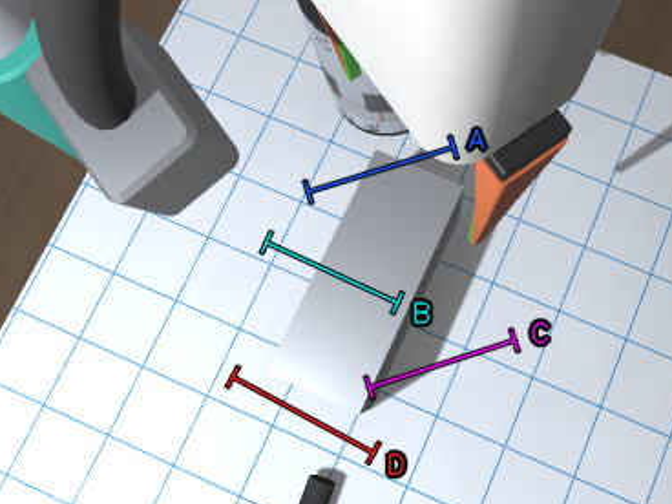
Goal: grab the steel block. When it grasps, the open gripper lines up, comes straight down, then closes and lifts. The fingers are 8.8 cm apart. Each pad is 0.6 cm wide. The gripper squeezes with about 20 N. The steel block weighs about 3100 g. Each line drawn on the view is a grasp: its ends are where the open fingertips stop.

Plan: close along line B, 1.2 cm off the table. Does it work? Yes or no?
No
